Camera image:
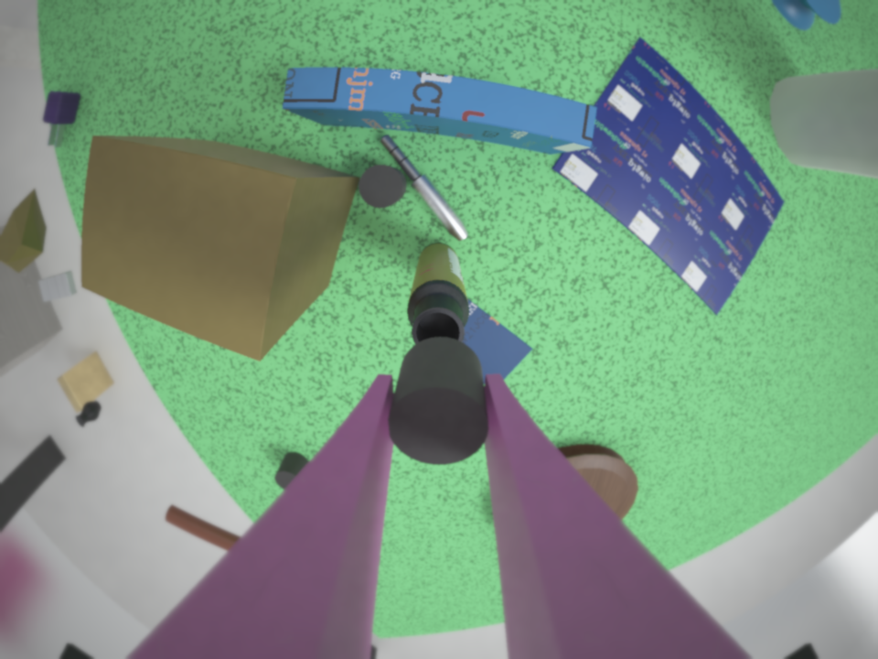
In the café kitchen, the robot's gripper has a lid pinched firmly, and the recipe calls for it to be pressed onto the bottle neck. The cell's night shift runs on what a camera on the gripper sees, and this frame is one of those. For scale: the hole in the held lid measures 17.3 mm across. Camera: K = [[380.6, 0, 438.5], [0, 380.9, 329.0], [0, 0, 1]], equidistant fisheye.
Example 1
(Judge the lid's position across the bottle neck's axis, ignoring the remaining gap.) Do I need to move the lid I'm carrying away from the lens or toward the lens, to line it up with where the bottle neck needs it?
I need to move it toward the lens.

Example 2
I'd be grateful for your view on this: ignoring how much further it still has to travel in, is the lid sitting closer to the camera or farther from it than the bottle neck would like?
farther

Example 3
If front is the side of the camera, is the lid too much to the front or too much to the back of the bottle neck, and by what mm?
Too much to the back, 3.2 mm.

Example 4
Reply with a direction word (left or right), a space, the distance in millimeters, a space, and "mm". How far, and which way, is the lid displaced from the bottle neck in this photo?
right 0.9 mm

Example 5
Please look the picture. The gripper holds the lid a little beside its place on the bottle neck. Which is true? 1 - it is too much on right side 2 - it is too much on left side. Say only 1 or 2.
1

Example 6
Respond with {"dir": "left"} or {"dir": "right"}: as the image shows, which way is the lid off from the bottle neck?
{"dir": "right"}

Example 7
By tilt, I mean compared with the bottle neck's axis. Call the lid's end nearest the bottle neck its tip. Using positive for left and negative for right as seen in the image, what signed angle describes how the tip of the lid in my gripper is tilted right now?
-2°

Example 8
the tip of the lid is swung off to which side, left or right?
right

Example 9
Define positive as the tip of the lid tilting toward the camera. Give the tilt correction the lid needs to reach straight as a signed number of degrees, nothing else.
-2
